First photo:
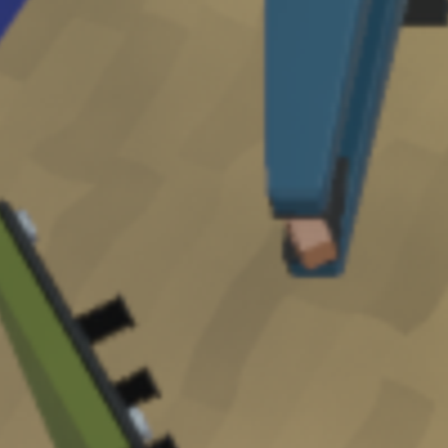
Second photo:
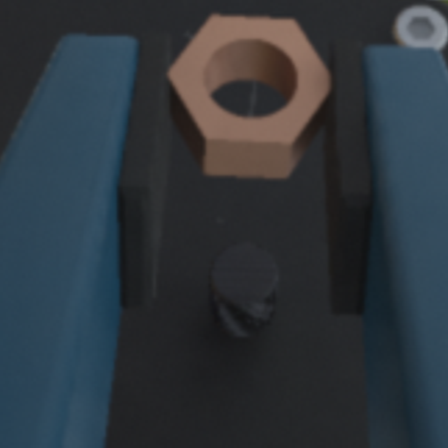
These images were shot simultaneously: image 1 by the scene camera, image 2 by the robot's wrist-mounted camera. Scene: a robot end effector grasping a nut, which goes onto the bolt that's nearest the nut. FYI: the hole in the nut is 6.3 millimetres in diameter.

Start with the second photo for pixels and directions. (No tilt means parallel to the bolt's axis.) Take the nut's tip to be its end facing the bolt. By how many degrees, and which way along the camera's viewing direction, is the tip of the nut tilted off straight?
5° toward the camera
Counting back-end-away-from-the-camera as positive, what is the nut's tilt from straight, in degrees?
5 degrees
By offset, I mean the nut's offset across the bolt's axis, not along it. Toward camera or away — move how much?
1 mm toward the camera.
